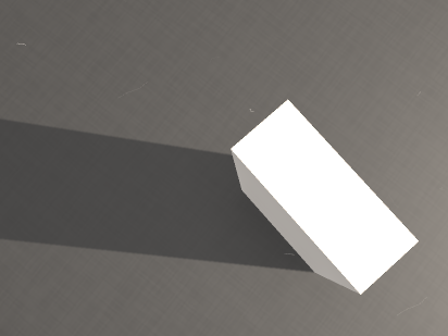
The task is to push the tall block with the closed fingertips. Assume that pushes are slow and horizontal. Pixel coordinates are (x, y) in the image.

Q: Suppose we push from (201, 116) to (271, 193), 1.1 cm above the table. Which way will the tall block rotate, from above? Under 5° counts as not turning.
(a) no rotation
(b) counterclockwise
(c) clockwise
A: a
